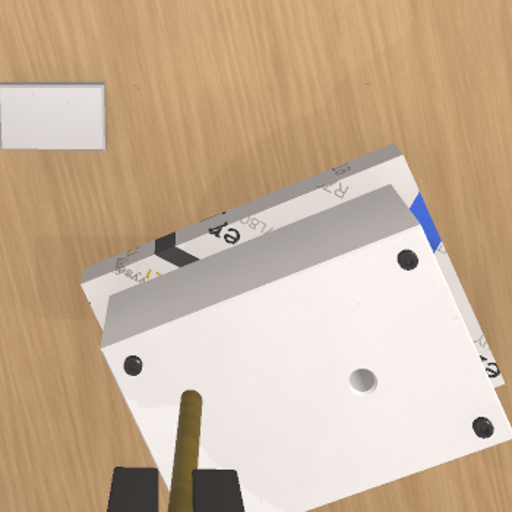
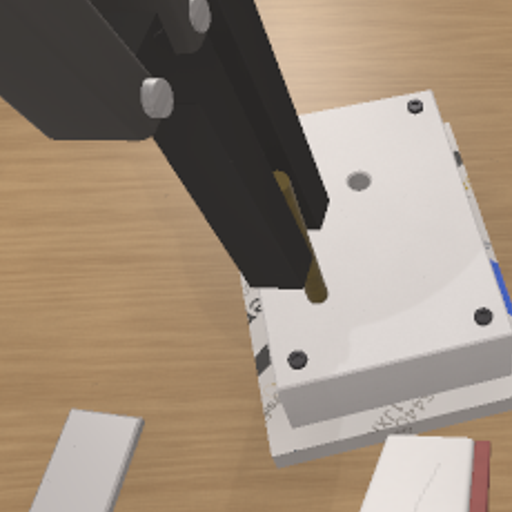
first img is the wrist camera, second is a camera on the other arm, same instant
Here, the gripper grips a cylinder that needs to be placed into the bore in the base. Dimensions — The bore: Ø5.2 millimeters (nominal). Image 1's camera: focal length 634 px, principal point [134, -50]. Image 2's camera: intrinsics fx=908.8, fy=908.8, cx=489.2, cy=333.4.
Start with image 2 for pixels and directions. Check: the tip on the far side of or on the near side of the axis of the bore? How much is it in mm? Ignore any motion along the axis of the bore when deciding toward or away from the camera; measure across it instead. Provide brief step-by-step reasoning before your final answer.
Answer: Image 2: tip at [317, 294], bore at [359, 180]
Image 1: tip at [191, 399], bore at [362, 382]
Let g be the gap along the axis, d the offset away from image 2's camera, and s the offset to the right in image 2
s ≈ -14.1 mm
In image 2 it looks -21.8 mm out along the axis: 0.65 g + 0.76 d + 0.04 s = -21.8
In image 1 it looks -34.1 mm across the axis (right is positive): 1.0 d + 0.04 s = -34.1
Solving: g = 6.5 mm, d = -33.5 mm
So: Near side, 33.5 mm
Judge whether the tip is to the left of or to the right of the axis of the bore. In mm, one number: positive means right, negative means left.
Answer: -14.1
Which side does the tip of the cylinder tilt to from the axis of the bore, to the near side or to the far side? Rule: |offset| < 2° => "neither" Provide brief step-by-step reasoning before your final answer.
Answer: If it were straight, the cylinder would be seen about 34° from end-on
It's seen about 29° from end-on
Its back end leans 34 - 29 = 5° to the near side, so its tip points to the far side
So: Far side
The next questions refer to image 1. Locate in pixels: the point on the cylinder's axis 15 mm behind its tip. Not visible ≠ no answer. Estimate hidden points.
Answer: [185, 463]
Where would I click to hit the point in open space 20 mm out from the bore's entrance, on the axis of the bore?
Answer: [394, 466]
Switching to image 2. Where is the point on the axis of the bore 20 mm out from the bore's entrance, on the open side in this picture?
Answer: [348, 120]
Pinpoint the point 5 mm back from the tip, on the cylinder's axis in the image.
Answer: [313, 283]
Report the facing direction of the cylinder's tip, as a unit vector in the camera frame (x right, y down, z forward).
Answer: [0.00, 0.42, 0.91]
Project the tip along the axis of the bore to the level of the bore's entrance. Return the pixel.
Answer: [322, 311]
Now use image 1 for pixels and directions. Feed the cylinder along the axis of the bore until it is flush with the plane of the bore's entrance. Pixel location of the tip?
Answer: [191, 375]
